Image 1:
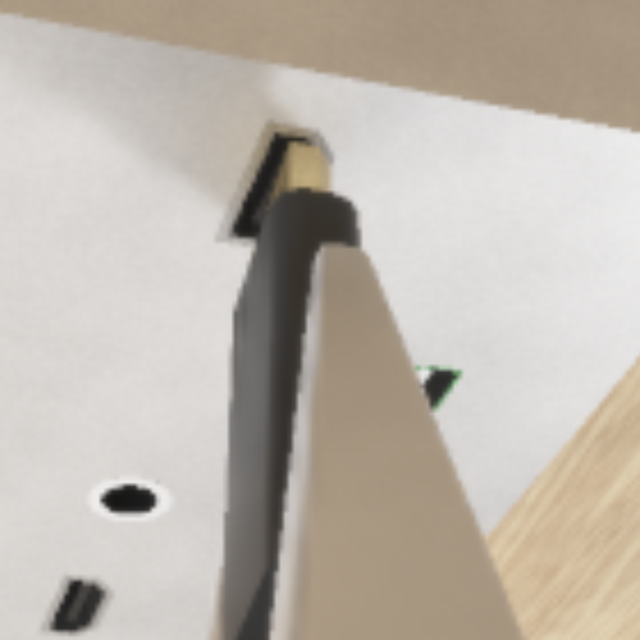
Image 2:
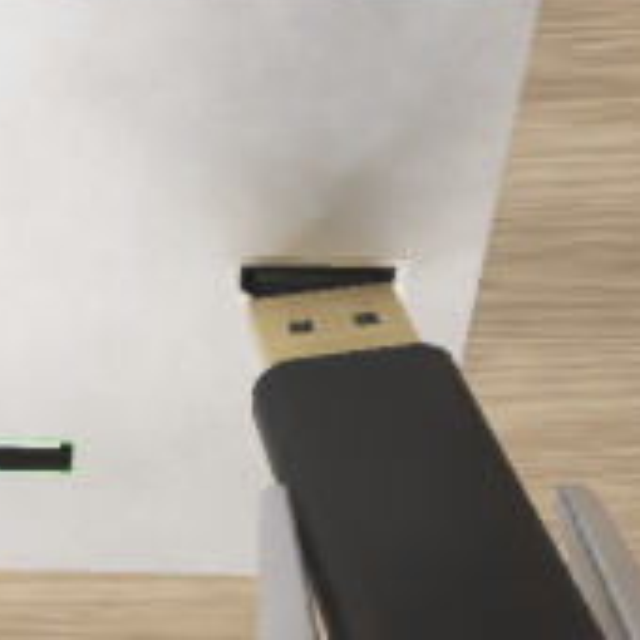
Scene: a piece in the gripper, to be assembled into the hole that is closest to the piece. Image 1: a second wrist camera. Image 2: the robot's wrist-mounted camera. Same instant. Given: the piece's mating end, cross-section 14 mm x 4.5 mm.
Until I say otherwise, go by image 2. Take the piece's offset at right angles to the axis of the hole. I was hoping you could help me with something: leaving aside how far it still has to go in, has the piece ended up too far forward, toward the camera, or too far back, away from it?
back
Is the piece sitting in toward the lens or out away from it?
out
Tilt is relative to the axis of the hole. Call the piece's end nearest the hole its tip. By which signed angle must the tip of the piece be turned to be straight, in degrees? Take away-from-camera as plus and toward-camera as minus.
-4°
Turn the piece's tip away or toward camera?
toward
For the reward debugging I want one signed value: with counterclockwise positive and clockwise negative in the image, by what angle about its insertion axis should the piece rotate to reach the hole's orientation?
-3°
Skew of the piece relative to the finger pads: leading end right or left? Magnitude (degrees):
left, 8°
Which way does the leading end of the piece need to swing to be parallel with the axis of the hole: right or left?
right
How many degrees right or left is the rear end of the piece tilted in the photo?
9° right.
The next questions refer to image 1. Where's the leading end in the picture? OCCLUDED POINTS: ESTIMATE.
(294, 201)
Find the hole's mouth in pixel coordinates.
(277, 190)
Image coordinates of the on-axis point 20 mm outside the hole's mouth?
(290, 359)
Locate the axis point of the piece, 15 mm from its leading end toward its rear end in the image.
(294, 309)
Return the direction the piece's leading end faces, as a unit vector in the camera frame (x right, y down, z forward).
[0.11, -0.64, 0.76]
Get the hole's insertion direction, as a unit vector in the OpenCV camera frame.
[0.03, -0.75, 0.66]
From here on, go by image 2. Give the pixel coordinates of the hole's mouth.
(315, 285)
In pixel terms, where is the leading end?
(317, 307)
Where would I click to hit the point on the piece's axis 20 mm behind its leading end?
(399, 493)
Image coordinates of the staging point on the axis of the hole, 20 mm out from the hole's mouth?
(362, 485)
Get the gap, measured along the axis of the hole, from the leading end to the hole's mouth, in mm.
1.3 mm
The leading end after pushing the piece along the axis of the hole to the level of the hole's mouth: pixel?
(315, 296)
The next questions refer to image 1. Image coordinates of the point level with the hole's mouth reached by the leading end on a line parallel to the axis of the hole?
(293, 192)
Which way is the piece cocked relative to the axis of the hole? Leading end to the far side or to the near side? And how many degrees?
far side, 9°
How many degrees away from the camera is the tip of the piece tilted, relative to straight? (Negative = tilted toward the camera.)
9°
